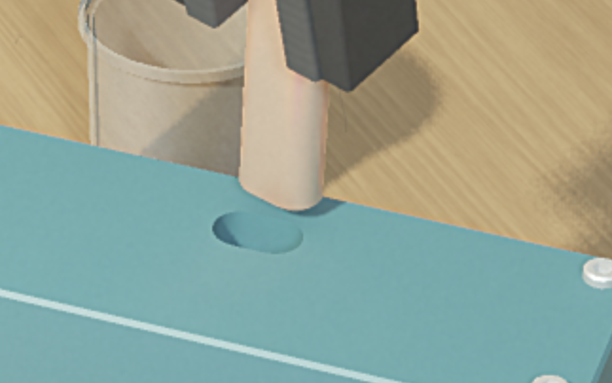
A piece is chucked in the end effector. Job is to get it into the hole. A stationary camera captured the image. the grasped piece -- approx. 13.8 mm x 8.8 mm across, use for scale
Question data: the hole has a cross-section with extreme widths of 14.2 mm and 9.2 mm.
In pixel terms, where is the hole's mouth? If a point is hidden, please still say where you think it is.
[257, 232]
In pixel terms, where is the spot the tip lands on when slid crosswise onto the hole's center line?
[258, 220]
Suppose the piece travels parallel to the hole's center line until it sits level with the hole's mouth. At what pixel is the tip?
[280, 202]
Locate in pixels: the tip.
[280, 191]
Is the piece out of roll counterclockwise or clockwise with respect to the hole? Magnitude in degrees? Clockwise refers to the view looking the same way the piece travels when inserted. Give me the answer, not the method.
20.5 deg clockwise
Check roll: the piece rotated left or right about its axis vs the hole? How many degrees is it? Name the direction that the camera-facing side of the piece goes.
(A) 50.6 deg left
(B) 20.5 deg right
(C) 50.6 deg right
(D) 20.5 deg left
D
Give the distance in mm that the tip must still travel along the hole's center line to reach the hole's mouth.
2.2 mm
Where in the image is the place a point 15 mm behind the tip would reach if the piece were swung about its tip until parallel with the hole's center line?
[285, 110]
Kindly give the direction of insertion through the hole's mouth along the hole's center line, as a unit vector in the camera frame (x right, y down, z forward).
[-0.04, 0.85, 0.53]
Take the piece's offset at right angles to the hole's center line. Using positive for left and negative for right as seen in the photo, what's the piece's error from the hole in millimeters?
-3.2 mm
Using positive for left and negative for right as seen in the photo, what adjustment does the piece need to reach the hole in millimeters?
+3.2 mm
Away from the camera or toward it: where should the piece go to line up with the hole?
Toward it
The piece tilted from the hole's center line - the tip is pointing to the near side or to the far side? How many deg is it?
0.0 deg
